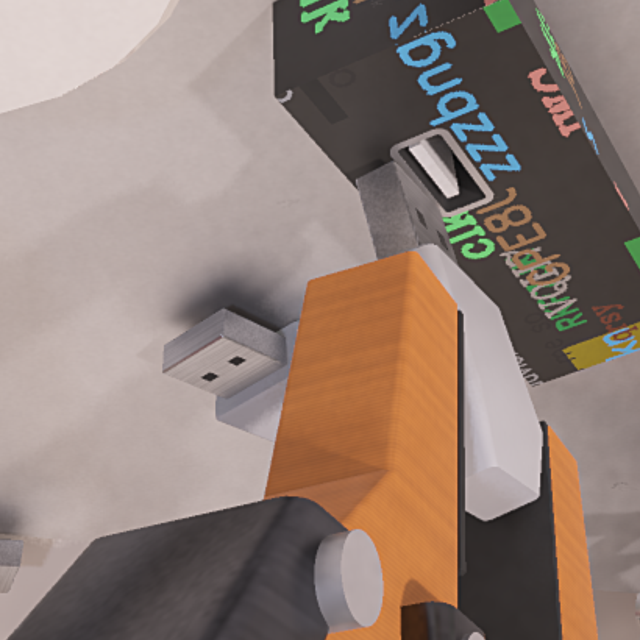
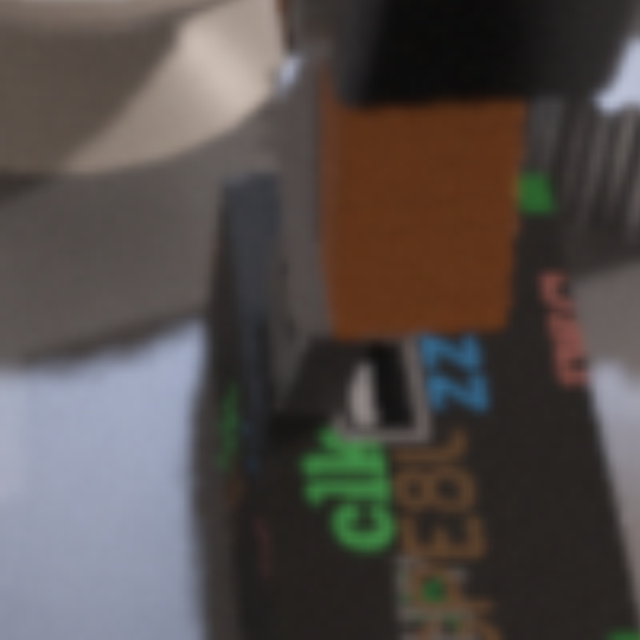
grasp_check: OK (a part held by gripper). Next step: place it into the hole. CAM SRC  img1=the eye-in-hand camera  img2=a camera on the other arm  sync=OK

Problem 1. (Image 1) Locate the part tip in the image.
(398, 194)

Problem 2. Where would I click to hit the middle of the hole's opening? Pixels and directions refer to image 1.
(443, 174)

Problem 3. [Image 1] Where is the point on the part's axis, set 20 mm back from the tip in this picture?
(451, 366)

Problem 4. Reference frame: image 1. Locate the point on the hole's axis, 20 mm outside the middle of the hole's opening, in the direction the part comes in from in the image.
(471, 343)

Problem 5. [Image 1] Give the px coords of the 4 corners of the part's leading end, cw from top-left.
(353, 178), (393, 158), (440, 209), (404, 228)

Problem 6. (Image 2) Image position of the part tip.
(301, 347)

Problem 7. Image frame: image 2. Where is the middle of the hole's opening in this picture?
(372, 366)

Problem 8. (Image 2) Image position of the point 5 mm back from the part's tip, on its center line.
(319, 301)

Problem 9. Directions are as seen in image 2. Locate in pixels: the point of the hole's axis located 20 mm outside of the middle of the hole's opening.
(414, 148)

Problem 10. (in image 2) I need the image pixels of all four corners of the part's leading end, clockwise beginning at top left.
(263, 275), (326, 281), (341, 421), (275, 416)

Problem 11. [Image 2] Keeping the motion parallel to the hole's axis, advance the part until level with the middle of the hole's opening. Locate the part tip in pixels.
(300, 357)

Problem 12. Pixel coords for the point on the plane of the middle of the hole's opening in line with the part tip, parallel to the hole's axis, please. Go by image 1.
(398, 187)

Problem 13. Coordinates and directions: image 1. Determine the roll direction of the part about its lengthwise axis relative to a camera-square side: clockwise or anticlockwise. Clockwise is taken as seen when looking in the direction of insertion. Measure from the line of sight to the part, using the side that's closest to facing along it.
Anticlockwise

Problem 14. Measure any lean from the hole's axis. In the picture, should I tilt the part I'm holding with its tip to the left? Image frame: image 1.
No

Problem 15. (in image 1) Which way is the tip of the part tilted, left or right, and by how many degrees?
Left, 8 degrees

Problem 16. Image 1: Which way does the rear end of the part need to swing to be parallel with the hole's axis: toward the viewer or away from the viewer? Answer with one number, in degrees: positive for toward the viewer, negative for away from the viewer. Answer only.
4

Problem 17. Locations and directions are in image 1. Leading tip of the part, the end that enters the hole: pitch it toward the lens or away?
Away

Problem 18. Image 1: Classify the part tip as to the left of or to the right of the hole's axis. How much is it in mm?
5 mm left

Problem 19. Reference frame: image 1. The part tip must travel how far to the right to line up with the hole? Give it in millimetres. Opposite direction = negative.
5

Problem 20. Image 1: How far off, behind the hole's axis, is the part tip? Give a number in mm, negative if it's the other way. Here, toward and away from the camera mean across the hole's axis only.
1
